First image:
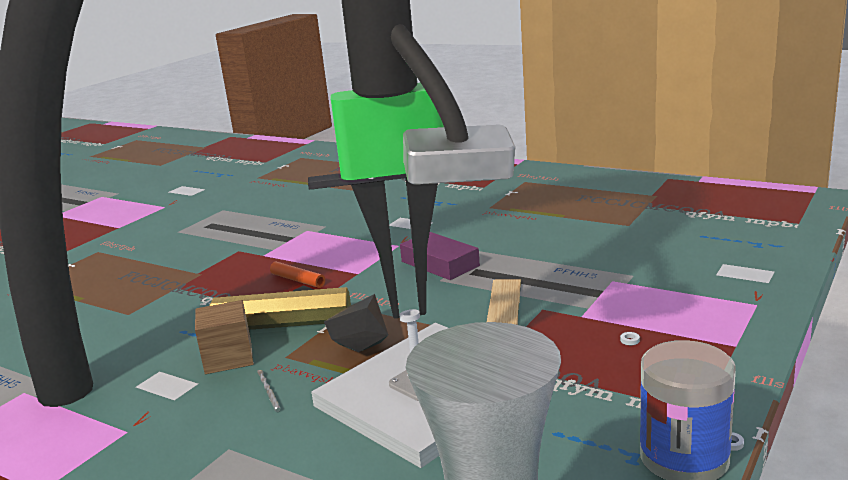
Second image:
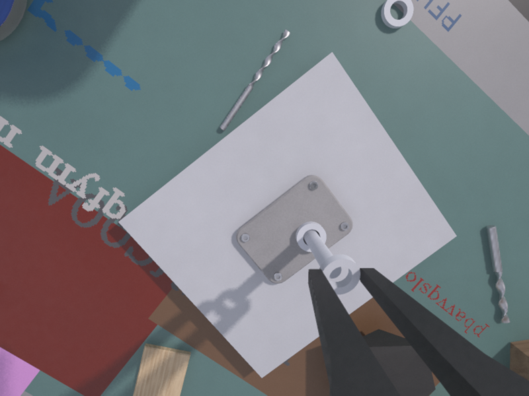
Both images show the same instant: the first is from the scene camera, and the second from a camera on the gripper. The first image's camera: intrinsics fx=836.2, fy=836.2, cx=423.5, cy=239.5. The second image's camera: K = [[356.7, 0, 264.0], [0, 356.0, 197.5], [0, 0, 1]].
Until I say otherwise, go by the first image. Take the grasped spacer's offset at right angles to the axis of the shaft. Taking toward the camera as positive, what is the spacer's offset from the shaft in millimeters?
1.0 mm
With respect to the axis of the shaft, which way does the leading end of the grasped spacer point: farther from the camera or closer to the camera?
Closer
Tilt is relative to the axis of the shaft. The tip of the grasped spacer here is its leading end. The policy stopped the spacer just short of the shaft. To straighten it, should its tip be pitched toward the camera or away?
Its tip should be pitched away from the camera.
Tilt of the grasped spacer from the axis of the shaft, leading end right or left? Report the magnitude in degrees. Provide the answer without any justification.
Right, 4°
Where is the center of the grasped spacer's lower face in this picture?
[410, 318]
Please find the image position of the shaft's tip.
[411, 322]
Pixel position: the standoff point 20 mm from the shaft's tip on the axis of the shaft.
[409, 299]
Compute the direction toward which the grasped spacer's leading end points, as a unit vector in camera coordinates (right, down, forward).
[0.16, 0.95, 0.28]
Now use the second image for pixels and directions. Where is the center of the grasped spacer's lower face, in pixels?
[337, 271]
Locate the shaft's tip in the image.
[332, 270]
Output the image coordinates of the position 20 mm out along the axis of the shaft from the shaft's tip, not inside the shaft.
[346, 292]
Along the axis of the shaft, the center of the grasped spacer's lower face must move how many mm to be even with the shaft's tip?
3.9 mm
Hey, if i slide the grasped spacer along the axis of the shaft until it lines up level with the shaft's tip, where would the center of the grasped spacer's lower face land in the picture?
[334, 267]
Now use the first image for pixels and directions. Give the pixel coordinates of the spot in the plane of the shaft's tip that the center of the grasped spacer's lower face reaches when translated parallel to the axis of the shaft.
[410, 322]
